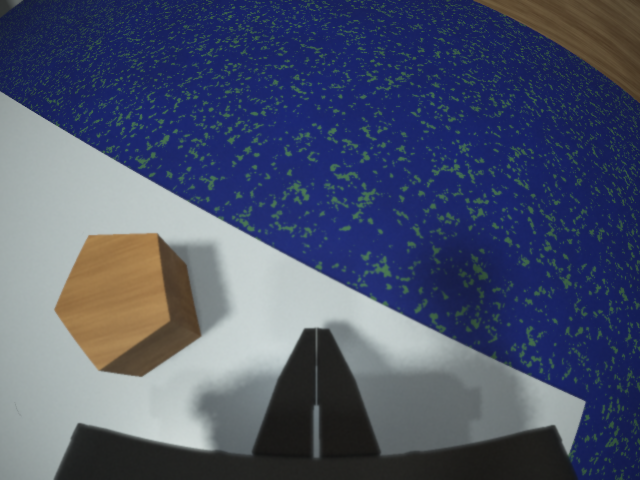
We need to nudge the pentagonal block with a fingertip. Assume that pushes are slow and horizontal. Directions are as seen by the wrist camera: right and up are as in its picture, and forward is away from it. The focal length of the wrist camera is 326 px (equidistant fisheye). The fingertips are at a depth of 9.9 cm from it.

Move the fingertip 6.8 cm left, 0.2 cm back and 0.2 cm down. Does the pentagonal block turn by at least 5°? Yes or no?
Yes
